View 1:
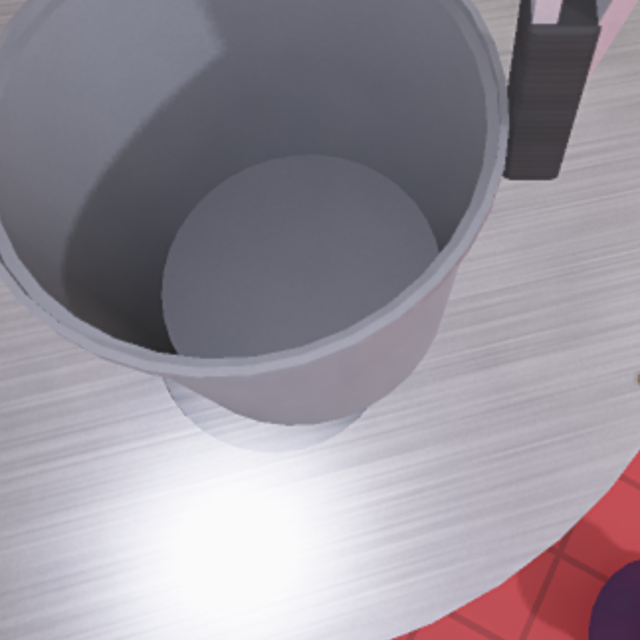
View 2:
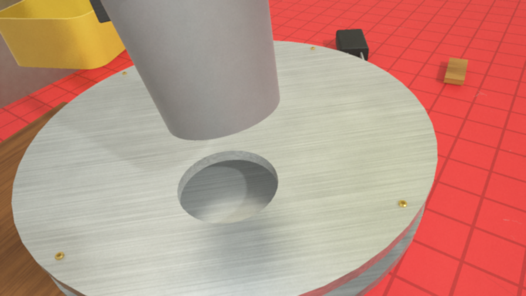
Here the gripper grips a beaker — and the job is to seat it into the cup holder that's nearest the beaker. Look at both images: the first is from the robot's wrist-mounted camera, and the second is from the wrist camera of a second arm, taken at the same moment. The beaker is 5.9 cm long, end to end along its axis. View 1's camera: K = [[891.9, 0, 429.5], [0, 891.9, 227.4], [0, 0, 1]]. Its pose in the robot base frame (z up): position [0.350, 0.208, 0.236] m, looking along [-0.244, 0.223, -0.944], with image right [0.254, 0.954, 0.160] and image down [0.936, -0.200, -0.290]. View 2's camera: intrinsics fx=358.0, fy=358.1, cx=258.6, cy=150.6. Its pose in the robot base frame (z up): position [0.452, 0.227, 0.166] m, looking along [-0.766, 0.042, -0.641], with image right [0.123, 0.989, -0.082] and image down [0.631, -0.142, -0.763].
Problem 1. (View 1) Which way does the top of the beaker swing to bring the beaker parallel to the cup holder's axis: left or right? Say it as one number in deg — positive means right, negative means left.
9.1
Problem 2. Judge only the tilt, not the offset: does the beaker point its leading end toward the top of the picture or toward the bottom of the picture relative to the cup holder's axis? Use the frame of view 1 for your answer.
down
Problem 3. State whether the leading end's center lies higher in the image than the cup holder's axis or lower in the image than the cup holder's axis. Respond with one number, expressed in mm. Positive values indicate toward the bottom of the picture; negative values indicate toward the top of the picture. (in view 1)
-0.7
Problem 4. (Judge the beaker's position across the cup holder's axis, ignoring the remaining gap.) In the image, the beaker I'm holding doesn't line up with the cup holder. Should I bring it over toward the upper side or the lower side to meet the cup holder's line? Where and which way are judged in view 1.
lower
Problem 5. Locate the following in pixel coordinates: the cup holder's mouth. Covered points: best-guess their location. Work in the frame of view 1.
[277, 330]
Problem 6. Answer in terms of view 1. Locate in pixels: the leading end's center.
[303, 280]
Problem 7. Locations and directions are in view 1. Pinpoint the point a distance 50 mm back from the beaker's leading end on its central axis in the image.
[252, 147]
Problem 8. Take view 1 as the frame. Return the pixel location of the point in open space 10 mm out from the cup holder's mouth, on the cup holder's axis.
[277, 322]
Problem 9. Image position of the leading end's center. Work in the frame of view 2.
[223, 109]
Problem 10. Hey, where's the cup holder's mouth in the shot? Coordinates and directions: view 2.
[227, 183]
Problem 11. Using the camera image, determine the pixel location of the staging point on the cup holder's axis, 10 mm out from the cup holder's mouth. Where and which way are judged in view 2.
[225, 169]
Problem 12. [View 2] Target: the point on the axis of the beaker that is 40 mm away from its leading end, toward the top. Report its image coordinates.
[195, 19]
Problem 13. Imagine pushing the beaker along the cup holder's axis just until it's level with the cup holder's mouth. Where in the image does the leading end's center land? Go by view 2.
[236, 182]
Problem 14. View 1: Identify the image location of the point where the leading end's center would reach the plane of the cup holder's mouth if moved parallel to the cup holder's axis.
[297, 328]
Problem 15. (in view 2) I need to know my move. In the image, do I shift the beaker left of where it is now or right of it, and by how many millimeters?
Left of it, 4.5 mm
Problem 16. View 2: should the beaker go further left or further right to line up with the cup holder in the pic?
further left
